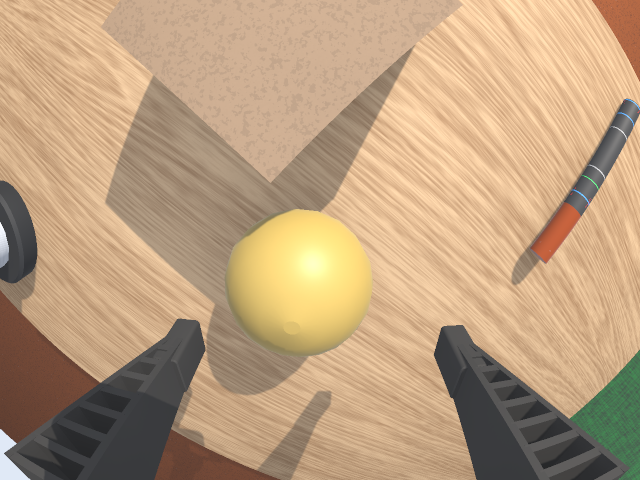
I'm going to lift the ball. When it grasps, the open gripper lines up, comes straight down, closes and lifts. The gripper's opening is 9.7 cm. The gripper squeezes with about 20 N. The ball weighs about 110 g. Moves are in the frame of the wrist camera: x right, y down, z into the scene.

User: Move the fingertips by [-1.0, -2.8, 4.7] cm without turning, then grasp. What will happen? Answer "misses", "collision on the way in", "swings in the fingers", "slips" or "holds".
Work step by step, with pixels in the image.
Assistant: Open fingertips: [214, 262] and [390, 266]
Their height above the table: 1.6 cm
Way in: clear.
The fingers overlap it by 5.4 cm from their tips.
Width at the pads: 7.0 cm
Once gripped, the pads press on it head-on.
Weight: about 110 g
Center of mass: [298, 283], 0.1 cm horizontally from the middle of where it's gripped
The pads can hold that.
Answer: holds
